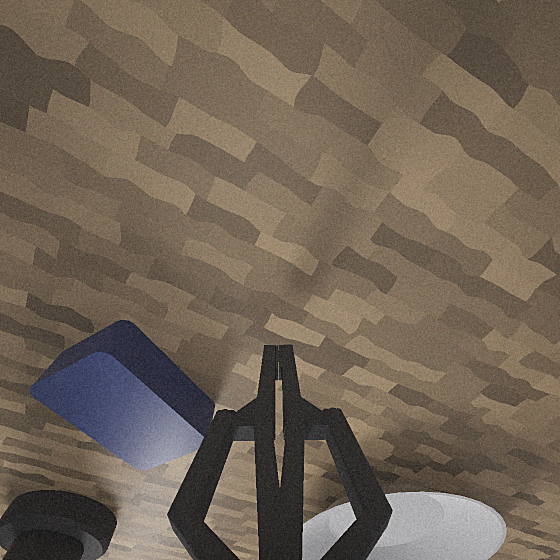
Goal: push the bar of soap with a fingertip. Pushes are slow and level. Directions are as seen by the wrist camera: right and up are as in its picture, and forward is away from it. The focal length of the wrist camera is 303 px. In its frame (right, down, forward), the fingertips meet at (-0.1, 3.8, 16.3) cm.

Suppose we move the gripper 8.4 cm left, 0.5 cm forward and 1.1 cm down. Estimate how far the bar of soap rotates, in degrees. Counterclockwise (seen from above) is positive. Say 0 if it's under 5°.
23

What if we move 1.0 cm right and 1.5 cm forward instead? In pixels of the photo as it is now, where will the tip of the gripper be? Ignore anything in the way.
(295, 345)

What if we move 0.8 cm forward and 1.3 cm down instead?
(278, 372)
